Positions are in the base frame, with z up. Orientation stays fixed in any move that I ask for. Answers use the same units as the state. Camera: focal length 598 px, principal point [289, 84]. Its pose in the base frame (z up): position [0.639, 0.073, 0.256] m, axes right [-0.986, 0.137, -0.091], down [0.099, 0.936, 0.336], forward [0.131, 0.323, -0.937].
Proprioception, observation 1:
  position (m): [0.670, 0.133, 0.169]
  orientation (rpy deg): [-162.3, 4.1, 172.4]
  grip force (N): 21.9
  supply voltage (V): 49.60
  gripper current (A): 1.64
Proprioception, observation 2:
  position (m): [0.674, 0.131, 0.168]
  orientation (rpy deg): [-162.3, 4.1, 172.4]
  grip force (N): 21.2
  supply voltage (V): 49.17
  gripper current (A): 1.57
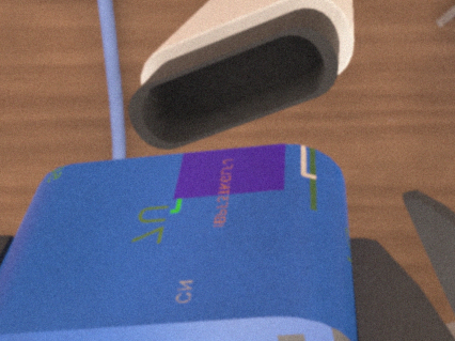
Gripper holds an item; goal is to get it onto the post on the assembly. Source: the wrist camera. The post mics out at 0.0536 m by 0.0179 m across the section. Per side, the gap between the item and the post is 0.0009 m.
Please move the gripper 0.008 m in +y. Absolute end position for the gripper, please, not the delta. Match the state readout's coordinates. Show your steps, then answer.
Now at [0.674, 0.131, 0.168]
Move by [0.000, 0.008, 0.000]
x: 0.674 + 0.000 = 0.674
y: 0.131 + 0.008 = 0.139
z: 0.168 + 0.000 = 0.168
Answer: [0.674, 0.139, 0.168]
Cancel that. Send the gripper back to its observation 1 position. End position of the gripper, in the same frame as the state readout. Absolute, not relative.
[0.670, 0.133, 0.169]
